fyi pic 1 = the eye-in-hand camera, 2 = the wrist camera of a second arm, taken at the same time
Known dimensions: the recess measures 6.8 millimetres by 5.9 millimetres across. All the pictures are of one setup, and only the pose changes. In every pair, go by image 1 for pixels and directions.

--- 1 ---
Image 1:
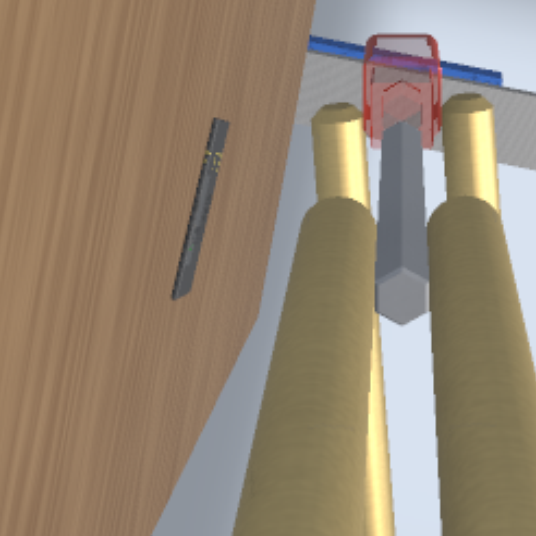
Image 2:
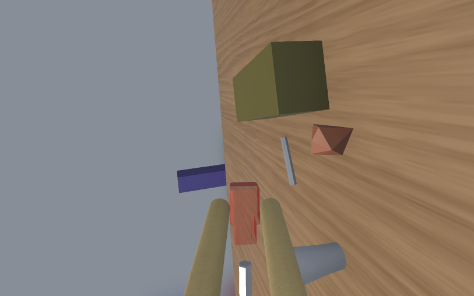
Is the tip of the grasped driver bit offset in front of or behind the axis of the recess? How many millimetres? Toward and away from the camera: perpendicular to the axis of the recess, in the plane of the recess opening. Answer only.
0.0 mm
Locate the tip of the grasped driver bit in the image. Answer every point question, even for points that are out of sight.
[401, 141]
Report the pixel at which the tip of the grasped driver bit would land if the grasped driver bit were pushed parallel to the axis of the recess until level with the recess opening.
[401, 115]

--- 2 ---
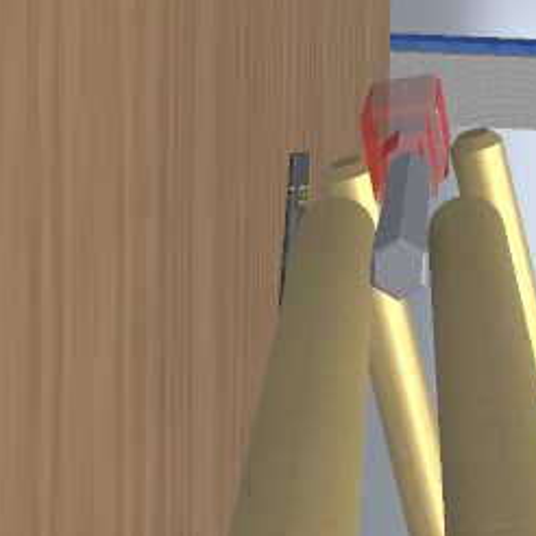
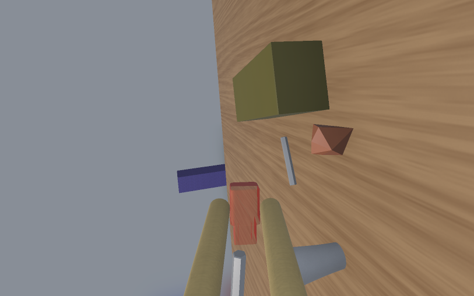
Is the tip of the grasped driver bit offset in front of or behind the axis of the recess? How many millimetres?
2.9 mm in front
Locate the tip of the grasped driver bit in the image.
[411, 171]
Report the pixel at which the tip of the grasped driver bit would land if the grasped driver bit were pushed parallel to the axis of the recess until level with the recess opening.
[413, 151]

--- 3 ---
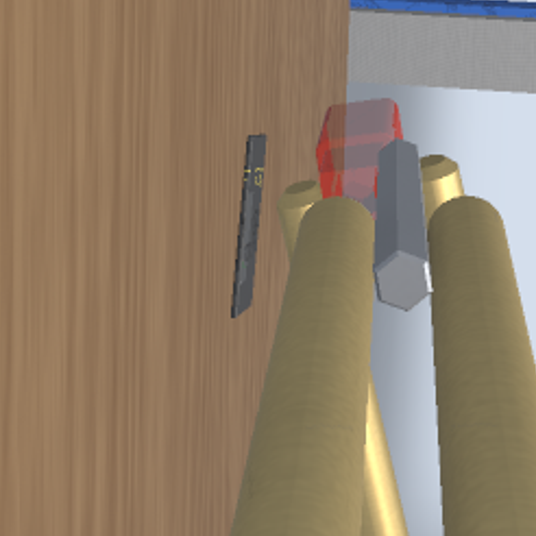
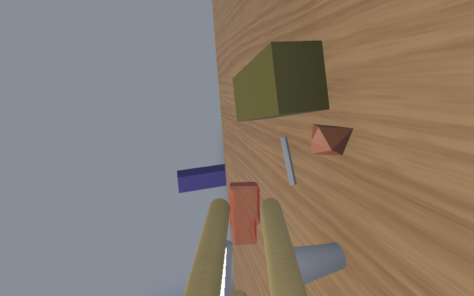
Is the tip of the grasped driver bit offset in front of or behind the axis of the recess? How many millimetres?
10.0 mm in front
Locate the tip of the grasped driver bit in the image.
[399, 158]
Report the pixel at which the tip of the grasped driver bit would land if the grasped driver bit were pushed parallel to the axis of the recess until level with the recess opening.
[400, 143]

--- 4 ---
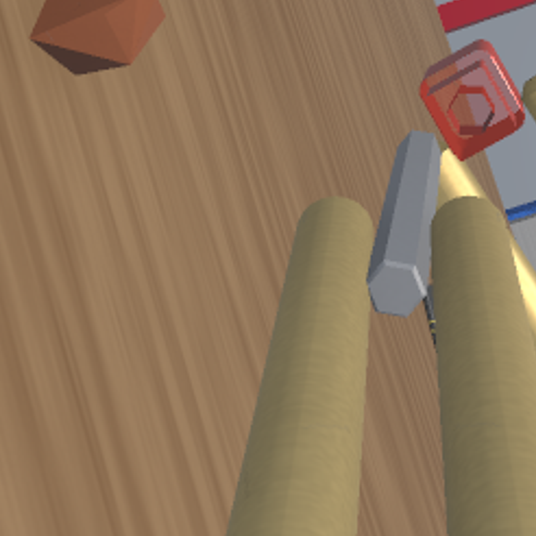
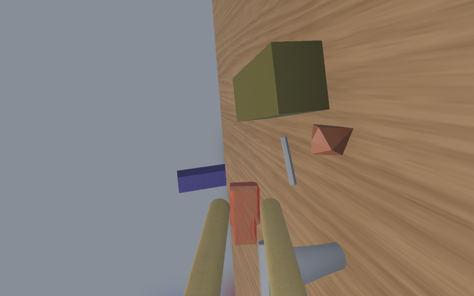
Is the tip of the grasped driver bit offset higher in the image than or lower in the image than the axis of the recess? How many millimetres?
4.8 mm lower
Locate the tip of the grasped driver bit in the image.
[419, 149]
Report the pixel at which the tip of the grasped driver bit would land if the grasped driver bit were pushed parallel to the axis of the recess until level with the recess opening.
[420, 147]
